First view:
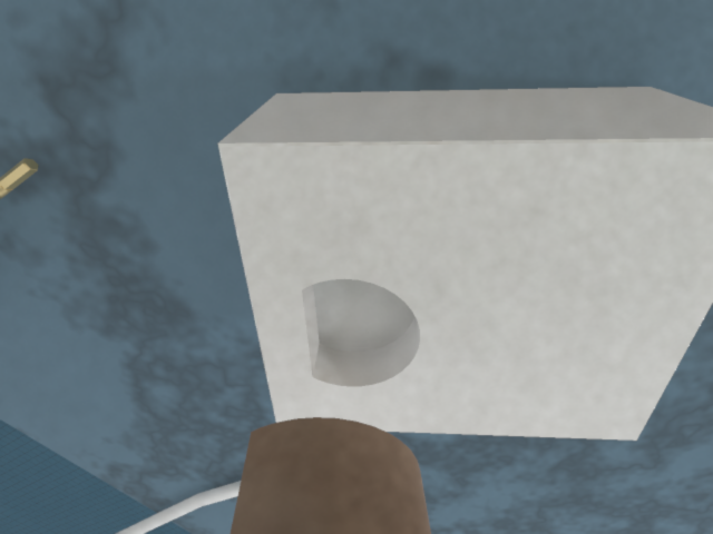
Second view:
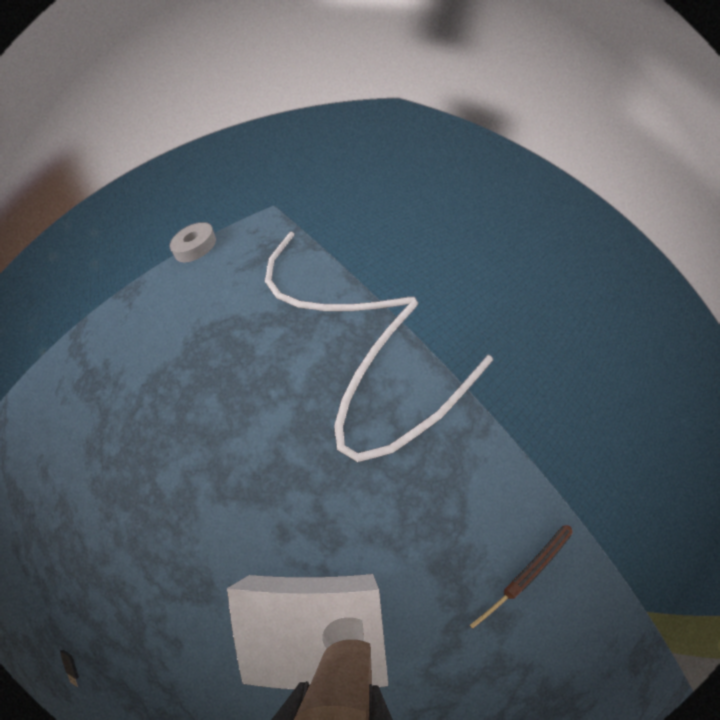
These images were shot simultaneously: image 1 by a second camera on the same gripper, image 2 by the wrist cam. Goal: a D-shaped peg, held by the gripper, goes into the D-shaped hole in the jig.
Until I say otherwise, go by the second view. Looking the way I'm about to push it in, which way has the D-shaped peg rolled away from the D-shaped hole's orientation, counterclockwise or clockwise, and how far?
Clockwise, 3°.
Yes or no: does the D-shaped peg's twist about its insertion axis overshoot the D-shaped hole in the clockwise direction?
Yes
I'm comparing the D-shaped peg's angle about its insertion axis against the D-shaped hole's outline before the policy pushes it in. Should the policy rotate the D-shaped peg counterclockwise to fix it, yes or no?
Yes.
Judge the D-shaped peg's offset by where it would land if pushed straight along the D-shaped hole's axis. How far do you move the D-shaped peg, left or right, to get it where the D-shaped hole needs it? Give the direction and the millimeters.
1.6 mm left
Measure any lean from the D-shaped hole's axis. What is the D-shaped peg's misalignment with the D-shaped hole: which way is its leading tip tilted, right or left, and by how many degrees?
Right, 5 degrees
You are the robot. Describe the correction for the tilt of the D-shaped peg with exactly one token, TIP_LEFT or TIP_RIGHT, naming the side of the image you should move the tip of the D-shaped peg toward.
TIP_LEFT
